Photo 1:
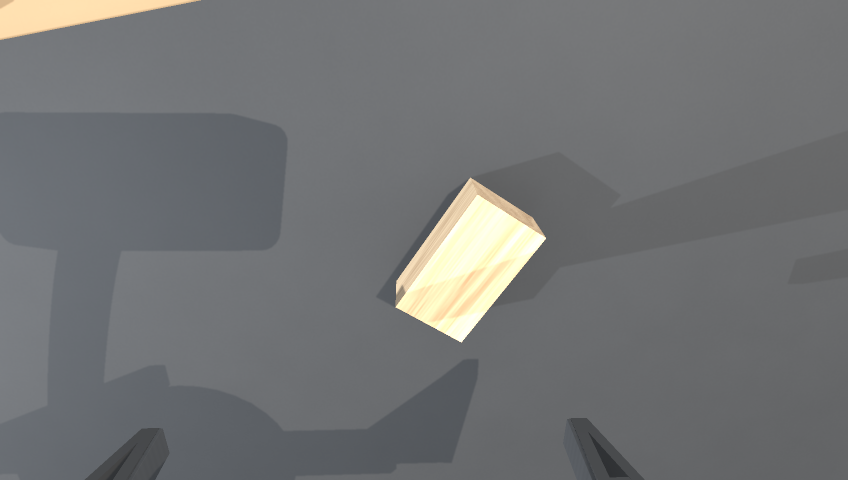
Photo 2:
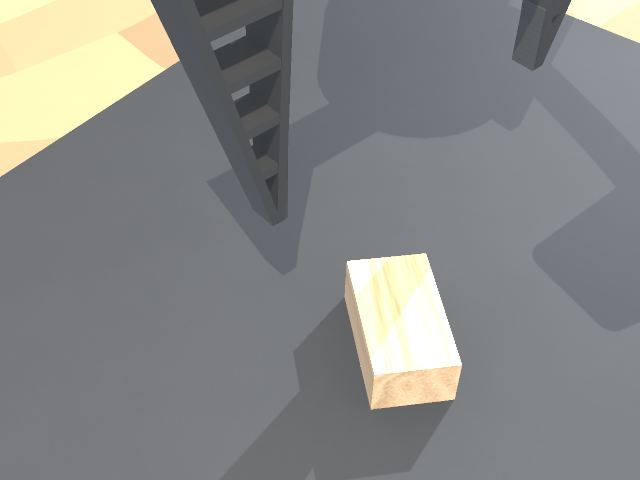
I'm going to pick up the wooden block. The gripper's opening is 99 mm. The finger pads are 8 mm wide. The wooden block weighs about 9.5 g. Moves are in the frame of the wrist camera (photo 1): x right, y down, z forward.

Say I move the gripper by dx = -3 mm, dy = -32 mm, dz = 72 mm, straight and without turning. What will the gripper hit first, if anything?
The table

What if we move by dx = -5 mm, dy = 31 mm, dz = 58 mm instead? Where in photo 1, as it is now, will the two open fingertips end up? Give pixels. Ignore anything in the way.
(236, 460) and (505, 453)

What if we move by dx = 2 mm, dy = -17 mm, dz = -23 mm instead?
(117, 400) and (606, 390)

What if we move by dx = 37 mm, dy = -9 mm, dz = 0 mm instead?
(318, 404) and (711, 395)

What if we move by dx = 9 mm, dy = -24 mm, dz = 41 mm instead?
(258, 317) and (554, 312)
